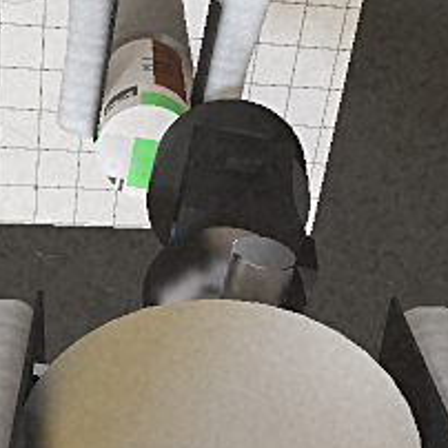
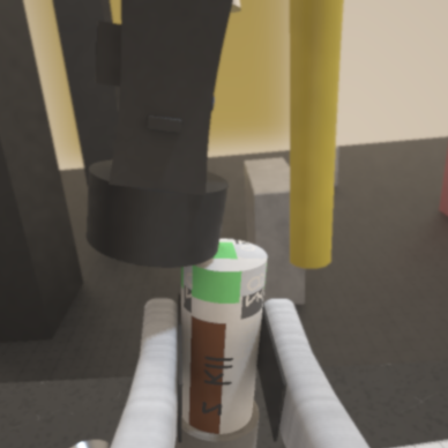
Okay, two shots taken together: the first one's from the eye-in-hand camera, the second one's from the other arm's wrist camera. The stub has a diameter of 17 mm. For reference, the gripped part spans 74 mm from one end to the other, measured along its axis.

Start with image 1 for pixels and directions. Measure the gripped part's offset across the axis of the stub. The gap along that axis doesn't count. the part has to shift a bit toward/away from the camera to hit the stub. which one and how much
toward, 3.9 mm

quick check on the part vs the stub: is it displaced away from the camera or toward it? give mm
away from the camera, 3.9 mm
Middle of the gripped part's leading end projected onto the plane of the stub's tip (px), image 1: [228, 164]
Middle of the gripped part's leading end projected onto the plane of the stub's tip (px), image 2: [153, 254]
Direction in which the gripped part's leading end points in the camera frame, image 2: [-0.13, 0.91, 0.40]
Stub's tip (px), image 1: [146, 153]
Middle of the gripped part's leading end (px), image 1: [229, 170]
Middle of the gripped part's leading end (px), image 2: [153, 241]

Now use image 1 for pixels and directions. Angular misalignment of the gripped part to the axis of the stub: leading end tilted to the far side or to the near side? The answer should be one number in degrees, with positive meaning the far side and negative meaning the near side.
+1
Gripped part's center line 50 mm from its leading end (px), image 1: [220, 338]

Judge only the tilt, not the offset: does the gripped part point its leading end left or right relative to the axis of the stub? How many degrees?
Right, 6°
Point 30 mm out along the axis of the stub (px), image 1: [147, 236]
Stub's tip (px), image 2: [224, 253]

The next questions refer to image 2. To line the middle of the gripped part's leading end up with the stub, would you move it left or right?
Right

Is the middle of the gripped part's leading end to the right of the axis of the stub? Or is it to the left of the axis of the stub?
Left
